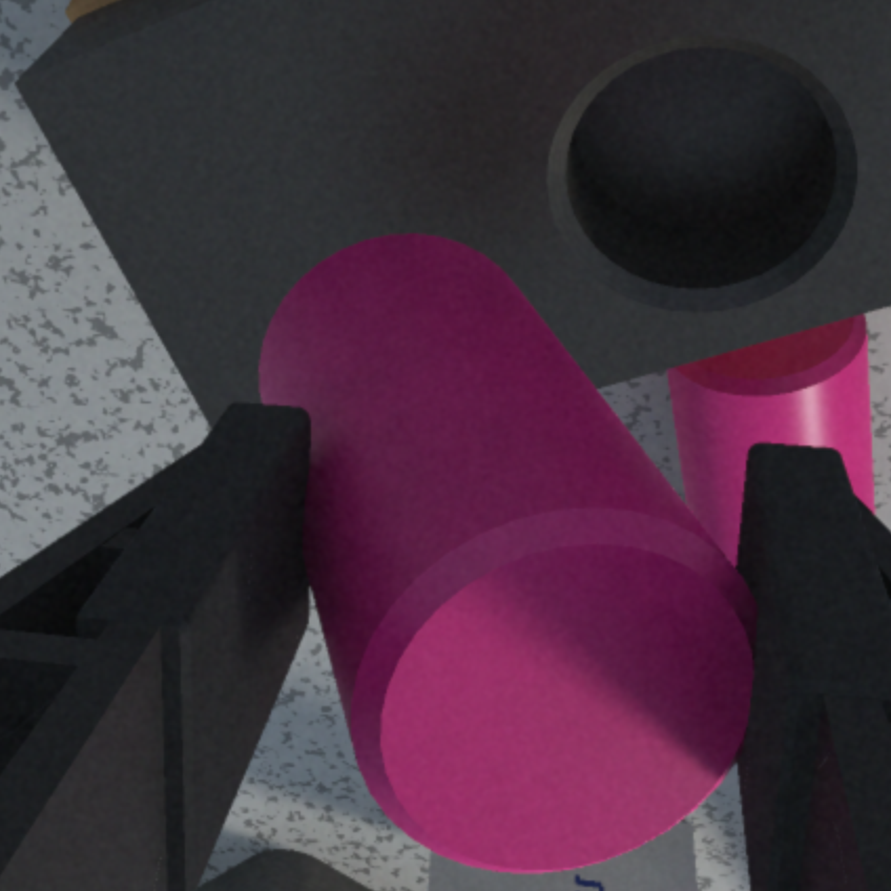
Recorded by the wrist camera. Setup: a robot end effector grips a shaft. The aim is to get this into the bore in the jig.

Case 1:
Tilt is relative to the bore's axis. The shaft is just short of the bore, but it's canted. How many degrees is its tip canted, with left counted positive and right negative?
+19°
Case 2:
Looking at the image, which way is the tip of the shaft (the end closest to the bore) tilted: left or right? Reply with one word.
left
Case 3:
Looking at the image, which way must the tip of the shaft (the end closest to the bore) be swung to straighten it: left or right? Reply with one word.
right
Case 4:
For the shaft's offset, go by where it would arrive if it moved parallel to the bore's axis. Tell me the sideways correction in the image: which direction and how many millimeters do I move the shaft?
Right, 29.1 mm
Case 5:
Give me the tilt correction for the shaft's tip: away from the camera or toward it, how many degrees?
Toward the camera, 11°
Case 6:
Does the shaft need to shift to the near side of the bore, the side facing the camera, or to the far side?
near
